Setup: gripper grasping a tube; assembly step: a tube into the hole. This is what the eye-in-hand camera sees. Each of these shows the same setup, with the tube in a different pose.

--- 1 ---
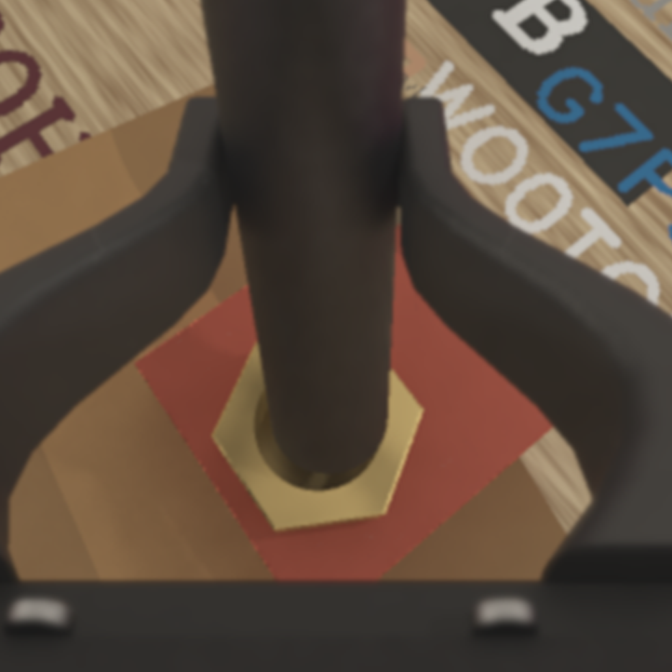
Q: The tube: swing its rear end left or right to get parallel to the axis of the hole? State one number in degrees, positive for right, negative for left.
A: +4
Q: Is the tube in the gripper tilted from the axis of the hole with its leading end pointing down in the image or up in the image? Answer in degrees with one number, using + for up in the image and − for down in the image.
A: -17
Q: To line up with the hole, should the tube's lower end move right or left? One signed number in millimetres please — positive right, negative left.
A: -2

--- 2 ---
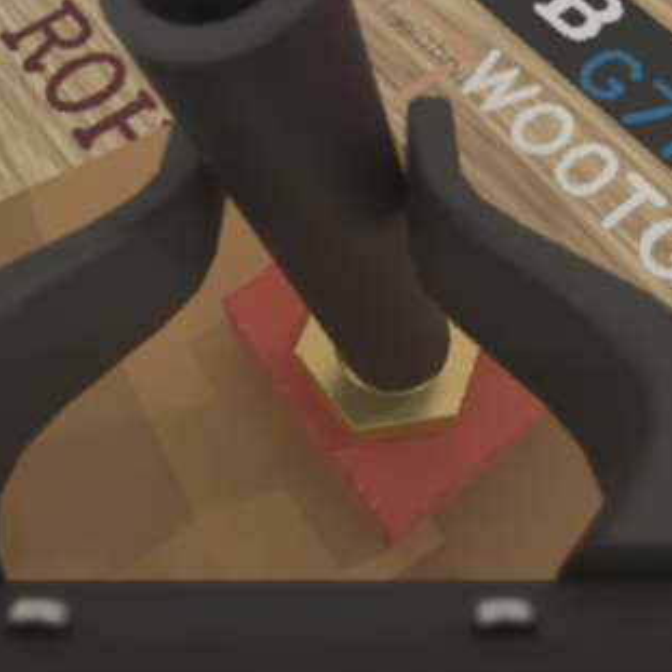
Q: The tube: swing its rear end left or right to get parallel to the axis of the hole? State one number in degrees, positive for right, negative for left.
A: +10
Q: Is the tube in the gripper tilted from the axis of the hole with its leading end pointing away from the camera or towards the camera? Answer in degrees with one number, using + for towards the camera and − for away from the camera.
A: -3
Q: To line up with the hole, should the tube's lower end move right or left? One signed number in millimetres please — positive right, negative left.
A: -1

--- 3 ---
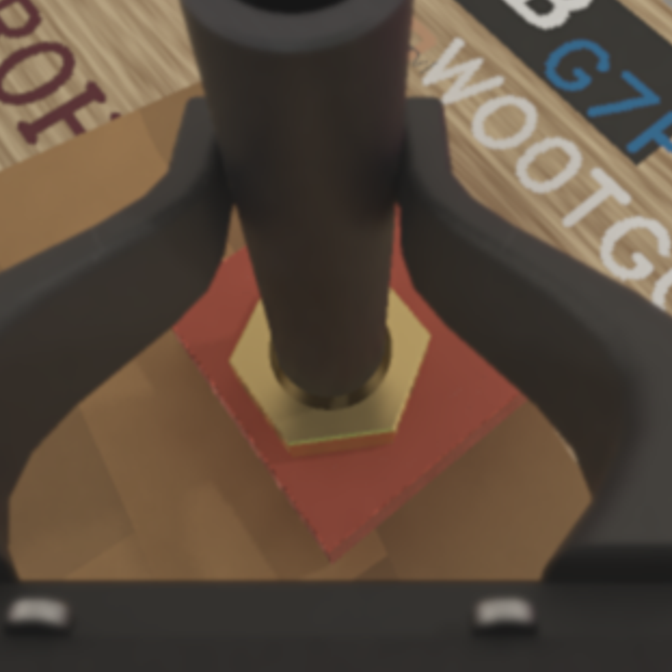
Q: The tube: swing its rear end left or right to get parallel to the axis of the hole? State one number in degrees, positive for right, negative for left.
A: 0
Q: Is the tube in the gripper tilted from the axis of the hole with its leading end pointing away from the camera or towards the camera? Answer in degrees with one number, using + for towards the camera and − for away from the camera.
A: 0
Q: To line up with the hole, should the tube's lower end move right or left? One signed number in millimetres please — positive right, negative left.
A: 0

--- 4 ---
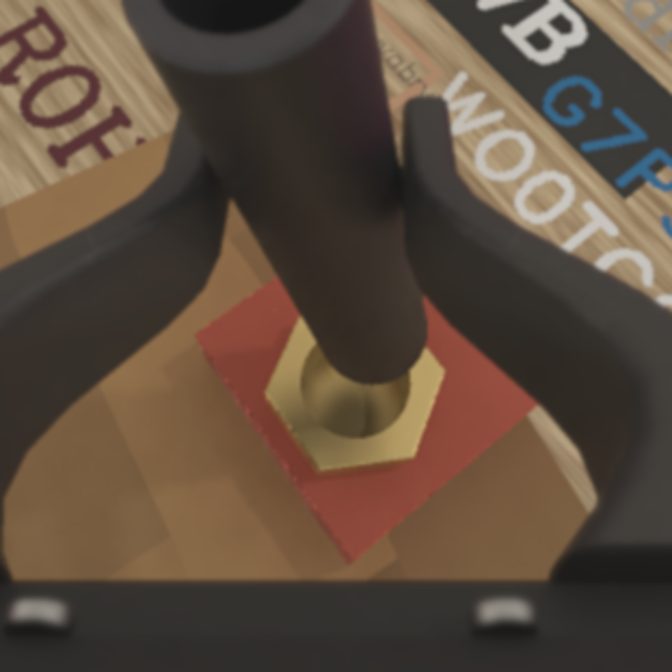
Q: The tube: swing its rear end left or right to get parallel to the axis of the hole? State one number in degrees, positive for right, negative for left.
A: +10
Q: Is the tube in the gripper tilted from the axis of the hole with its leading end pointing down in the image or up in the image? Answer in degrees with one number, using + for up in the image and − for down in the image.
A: -1
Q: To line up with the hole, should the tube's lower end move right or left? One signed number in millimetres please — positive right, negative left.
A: -3

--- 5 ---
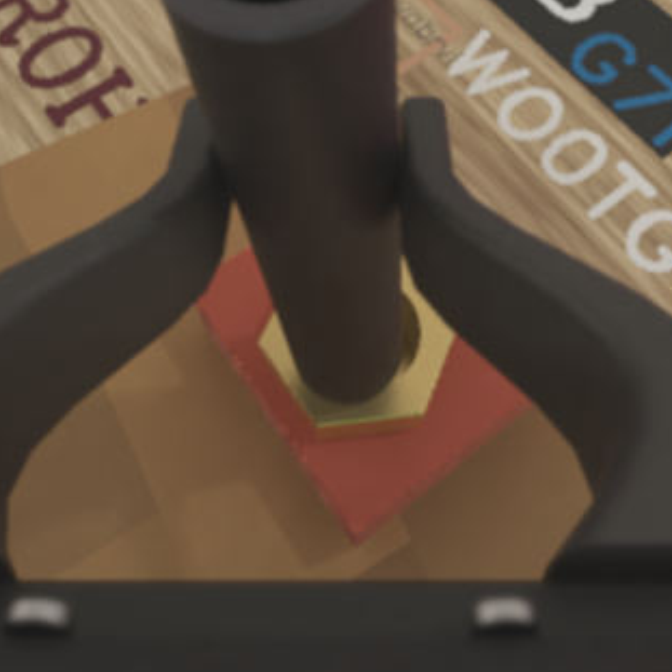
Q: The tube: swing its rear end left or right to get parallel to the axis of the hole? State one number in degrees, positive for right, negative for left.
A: +3
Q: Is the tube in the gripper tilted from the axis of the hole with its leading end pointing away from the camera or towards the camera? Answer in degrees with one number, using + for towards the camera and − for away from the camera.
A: +1
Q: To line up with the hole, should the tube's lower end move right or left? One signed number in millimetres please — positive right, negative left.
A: +3

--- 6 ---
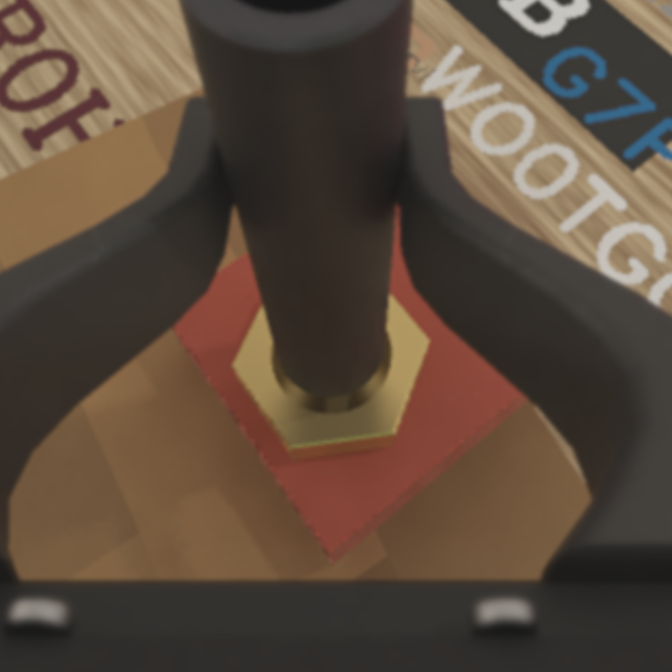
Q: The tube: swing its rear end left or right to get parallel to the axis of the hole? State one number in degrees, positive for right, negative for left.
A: 0
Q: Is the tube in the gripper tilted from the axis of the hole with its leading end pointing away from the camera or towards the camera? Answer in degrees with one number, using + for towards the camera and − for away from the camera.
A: 0
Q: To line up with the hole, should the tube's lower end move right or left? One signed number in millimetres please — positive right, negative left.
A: 0

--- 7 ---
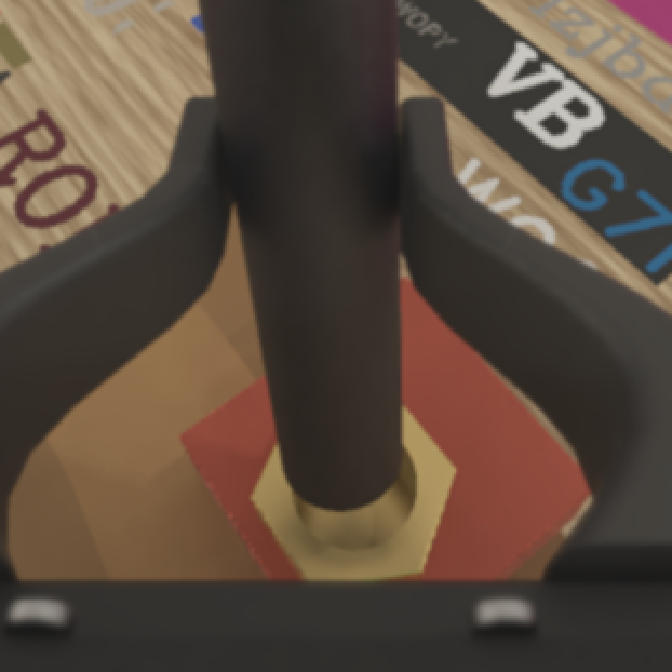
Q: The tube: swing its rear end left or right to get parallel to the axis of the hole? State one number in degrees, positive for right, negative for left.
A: 0
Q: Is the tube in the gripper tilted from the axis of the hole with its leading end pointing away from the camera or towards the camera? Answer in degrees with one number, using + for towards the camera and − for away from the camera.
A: +13
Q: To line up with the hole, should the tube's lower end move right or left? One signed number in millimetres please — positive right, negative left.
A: +2

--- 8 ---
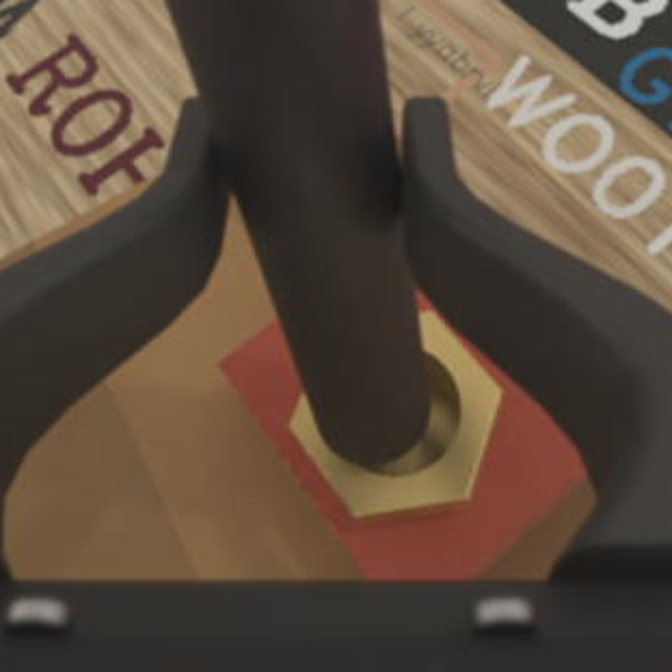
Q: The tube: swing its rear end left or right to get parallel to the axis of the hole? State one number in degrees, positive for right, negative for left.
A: 0
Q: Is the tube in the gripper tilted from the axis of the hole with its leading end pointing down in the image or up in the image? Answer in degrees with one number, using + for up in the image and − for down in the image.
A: -12
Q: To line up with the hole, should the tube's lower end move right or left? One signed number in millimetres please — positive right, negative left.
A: +5
